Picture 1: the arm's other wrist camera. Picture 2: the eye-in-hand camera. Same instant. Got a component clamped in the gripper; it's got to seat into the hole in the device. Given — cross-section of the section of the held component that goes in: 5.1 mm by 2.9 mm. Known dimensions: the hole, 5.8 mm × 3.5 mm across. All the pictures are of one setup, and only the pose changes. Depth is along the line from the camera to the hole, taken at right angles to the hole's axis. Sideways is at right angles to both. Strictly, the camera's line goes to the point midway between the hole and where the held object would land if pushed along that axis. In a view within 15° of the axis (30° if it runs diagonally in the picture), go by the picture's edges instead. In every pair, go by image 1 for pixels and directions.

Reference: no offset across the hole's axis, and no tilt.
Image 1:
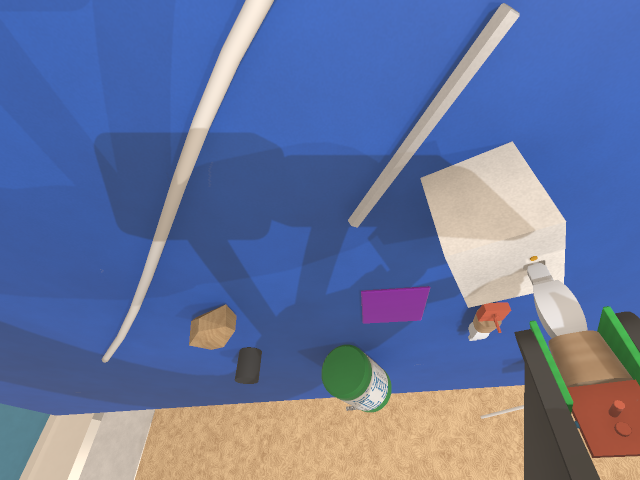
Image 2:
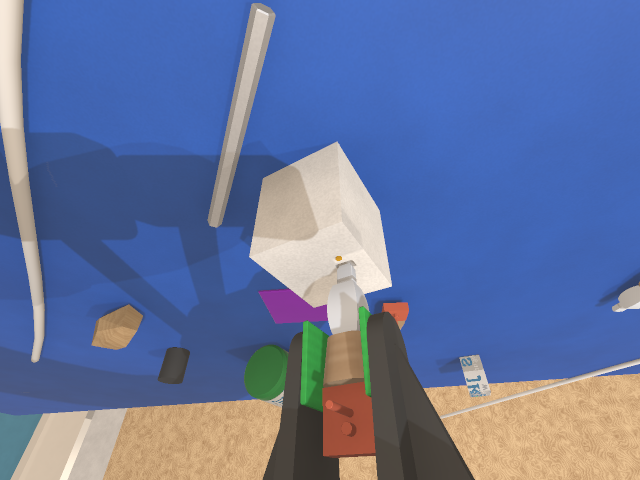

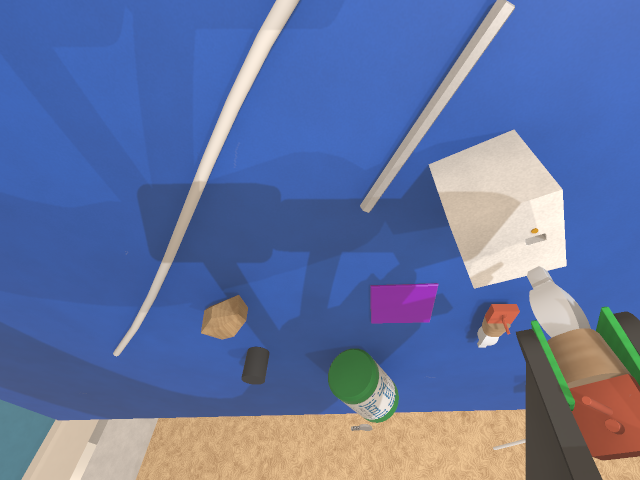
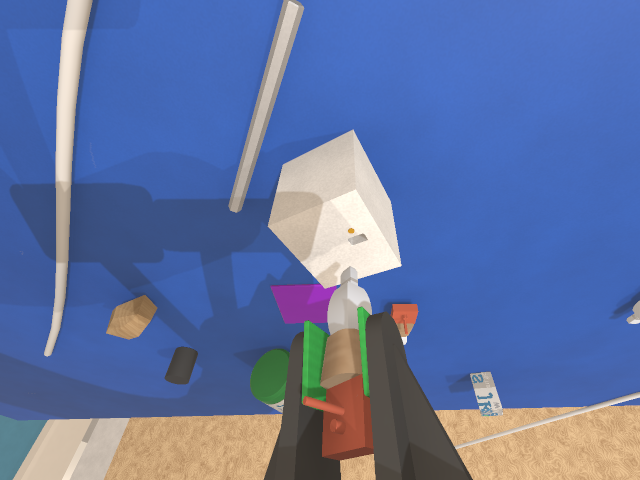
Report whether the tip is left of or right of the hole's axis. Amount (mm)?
Left, 4.3 mm
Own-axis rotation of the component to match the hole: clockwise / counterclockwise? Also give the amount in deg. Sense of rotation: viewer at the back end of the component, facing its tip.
Clockwise, 24°
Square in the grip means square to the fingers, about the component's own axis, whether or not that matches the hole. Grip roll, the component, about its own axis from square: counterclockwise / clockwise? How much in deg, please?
Counterclockwise, 24°
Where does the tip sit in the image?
[535, 270]
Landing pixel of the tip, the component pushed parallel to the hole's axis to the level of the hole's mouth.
[522, 246]
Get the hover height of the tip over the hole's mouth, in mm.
10.0 mm

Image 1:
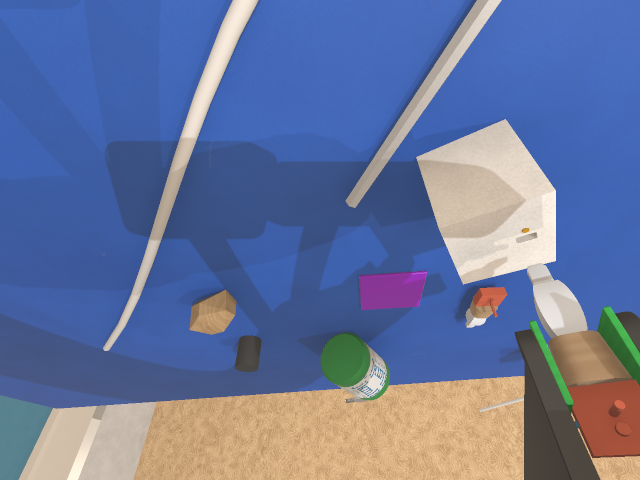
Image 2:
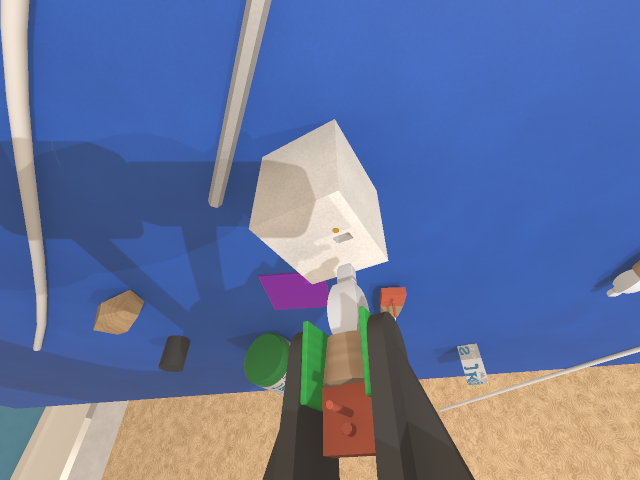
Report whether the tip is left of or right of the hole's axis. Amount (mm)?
Left, 1.6 mm
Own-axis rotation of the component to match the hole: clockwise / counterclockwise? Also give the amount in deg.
0°
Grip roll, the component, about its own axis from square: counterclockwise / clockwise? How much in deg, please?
0°
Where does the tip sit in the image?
[534, 266]
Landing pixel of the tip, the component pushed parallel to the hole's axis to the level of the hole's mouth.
[523, 244]
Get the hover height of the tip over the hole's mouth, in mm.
8.3 mm

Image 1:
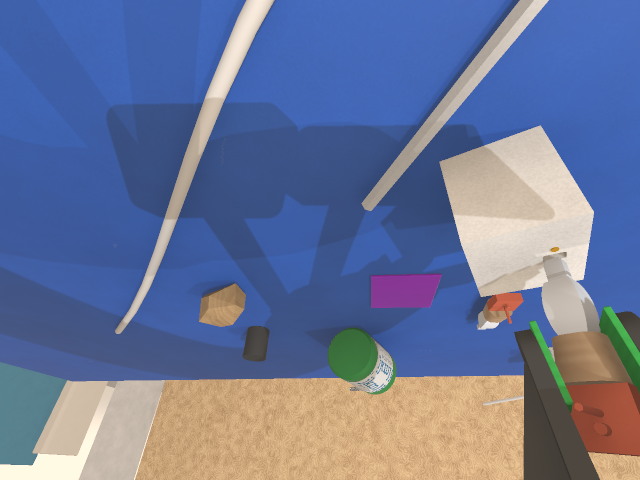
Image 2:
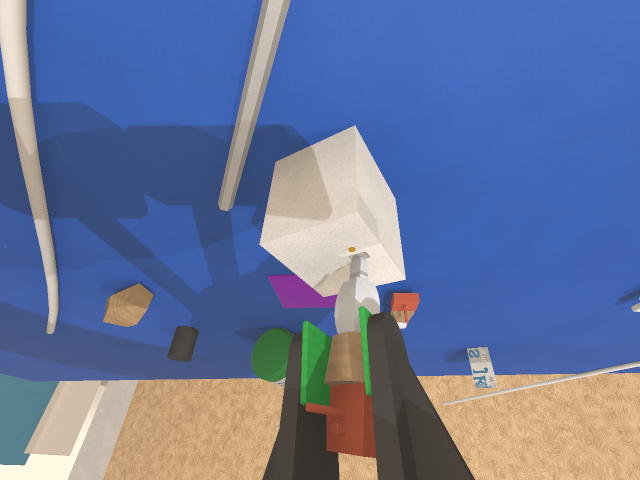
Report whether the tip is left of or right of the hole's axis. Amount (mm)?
Left, 0.6 mm
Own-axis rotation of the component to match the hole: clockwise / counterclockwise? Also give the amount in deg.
Clockwise, 26°
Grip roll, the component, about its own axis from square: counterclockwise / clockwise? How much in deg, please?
Counterclockwise, 26°
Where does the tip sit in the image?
[553, 260]
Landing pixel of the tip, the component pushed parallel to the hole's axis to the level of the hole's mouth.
[553, 259]
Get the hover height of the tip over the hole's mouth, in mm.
0.3 mm

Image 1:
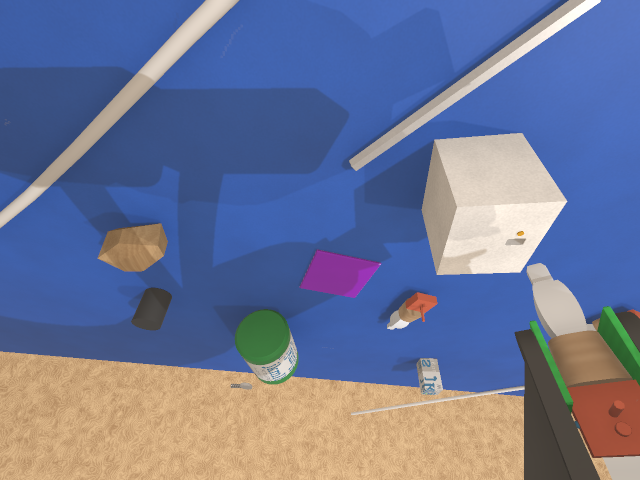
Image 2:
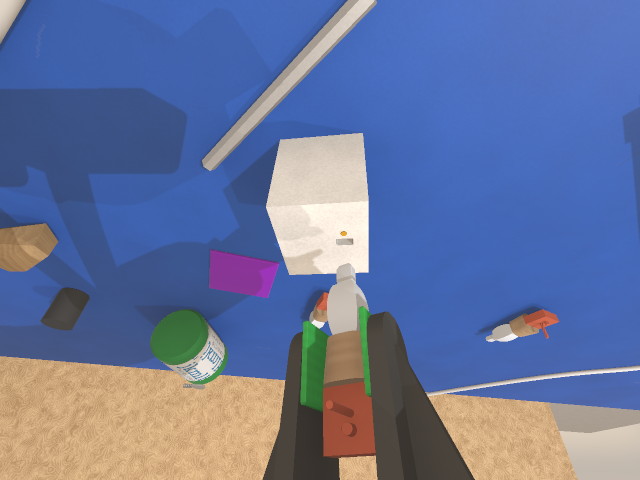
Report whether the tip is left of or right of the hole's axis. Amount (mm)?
Right, 1.9 mm
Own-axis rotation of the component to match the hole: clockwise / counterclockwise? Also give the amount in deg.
Clockwise, 23°
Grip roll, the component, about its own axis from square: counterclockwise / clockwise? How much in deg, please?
0°
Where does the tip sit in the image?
[533, 266]
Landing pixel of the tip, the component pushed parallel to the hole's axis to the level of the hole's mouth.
[519, 236]
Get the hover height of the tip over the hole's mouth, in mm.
12.0 mm

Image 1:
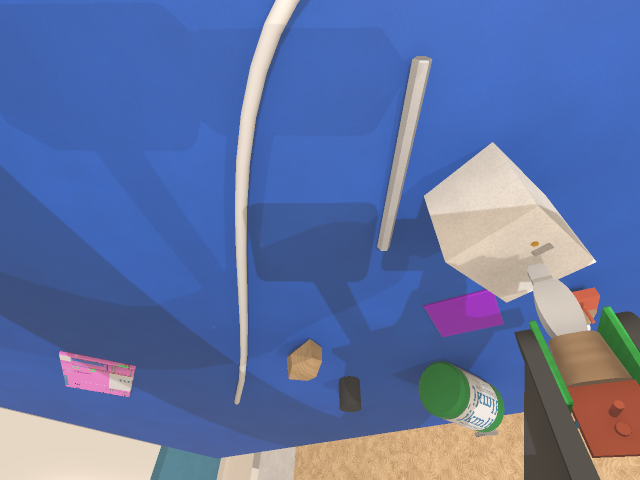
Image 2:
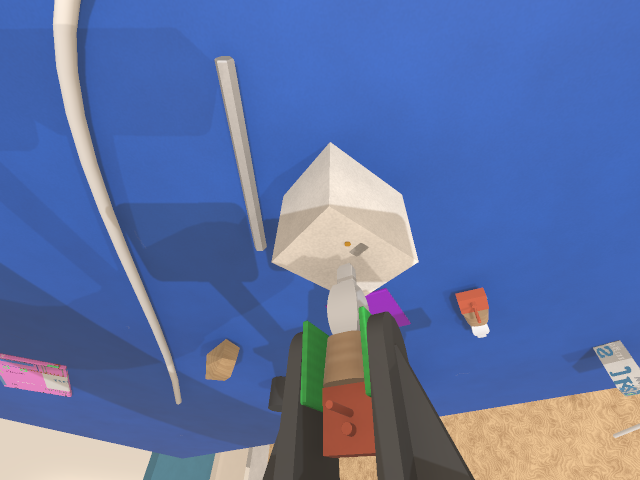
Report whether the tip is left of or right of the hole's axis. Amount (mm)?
Left, 4.1 mm
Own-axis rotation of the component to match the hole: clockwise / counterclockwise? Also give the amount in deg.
Counterclockwise, 23°
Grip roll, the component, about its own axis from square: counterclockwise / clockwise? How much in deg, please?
0°
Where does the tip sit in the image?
[534, 266]
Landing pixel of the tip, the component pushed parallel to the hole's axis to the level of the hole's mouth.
[526, 252]
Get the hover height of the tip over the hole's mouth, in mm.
5.4 mm
